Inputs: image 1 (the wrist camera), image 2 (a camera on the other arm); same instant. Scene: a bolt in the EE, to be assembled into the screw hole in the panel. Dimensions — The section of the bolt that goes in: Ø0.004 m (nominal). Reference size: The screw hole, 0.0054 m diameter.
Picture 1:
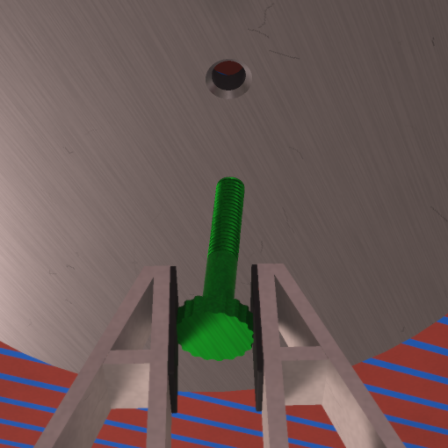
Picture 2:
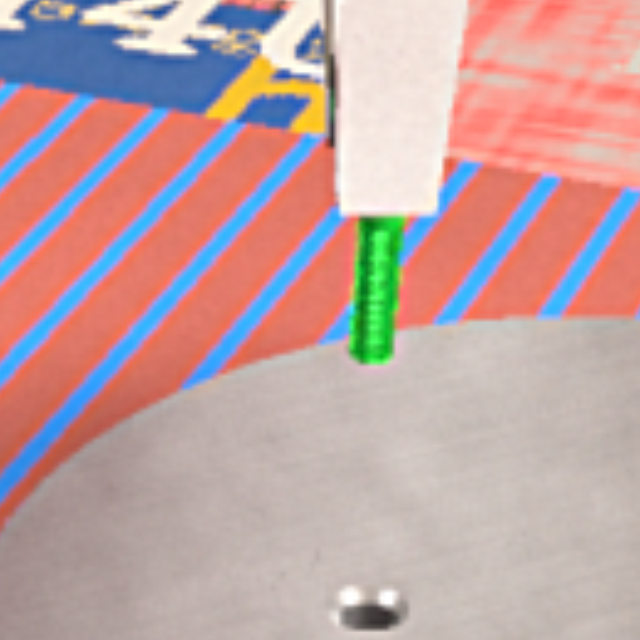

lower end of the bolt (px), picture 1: (230, 186)
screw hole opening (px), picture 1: (228, 79)
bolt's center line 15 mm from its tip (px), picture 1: (221, 269)
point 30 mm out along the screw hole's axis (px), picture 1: (234, 212)
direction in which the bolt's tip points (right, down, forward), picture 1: [0.09, -0.79, 0.60]
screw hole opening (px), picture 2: (368, 608)
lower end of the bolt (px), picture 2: (370, 353)
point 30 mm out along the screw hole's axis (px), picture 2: (378, 304)
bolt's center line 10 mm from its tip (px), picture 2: (379, 253)
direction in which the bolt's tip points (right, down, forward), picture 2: [-0.04, 0.85, 0.52]
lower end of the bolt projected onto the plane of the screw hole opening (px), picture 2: (362, 611)
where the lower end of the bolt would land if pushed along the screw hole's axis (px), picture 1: (226, 76)

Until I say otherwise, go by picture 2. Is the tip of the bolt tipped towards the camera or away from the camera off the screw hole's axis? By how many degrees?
6° away

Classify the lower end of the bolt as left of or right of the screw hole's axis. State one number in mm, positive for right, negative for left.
0

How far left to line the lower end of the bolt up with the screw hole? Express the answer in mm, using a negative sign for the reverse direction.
0

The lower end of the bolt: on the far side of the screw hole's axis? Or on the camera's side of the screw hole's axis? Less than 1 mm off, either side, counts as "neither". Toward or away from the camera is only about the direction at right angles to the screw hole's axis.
neither

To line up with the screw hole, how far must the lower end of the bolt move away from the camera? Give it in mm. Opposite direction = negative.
0

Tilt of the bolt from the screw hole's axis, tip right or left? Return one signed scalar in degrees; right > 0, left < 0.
-3

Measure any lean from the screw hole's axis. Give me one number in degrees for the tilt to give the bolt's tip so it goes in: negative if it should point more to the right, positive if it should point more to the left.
-3°
